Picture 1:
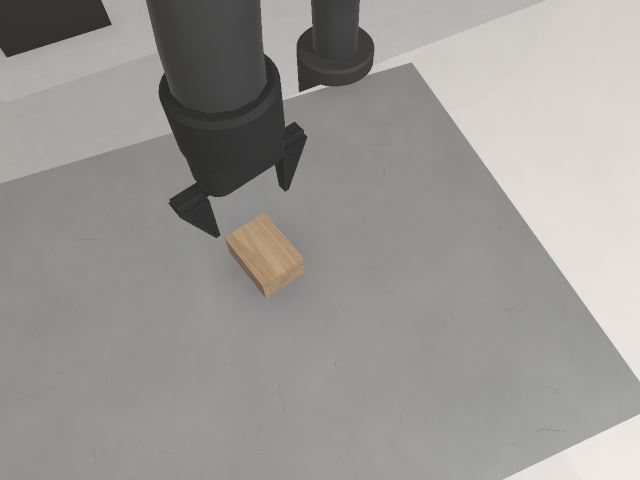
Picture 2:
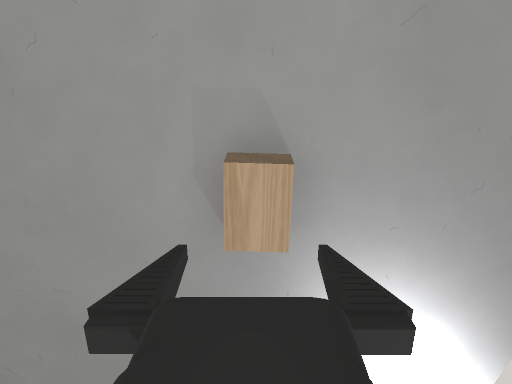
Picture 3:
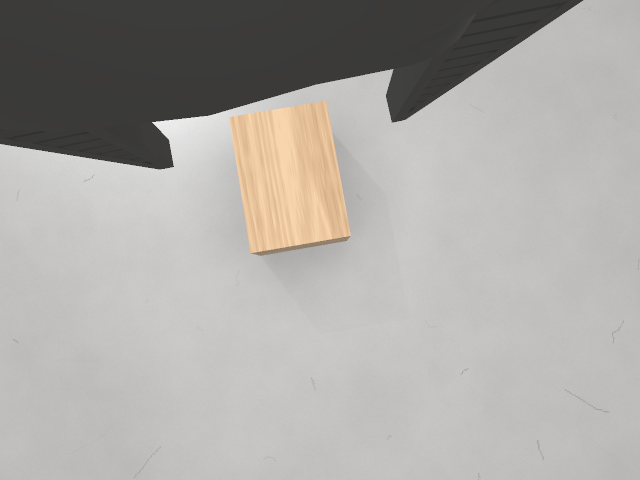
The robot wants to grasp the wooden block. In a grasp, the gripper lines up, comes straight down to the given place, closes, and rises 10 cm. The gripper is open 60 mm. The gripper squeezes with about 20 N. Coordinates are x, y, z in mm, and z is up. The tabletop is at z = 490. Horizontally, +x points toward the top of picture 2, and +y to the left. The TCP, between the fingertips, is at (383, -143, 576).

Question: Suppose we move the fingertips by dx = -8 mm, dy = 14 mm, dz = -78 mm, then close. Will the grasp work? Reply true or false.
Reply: false

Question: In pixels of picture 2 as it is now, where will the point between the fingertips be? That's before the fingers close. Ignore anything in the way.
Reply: (234, 206)

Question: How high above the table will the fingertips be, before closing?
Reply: 7 mm

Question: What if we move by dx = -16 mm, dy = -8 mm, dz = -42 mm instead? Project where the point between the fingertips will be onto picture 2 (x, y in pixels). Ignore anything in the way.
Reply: (267, 241)

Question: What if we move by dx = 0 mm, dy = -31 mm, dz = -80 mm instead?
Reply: (301, 194)

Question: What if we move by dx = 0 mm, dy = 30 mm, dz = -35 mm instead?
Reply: (200, 220)
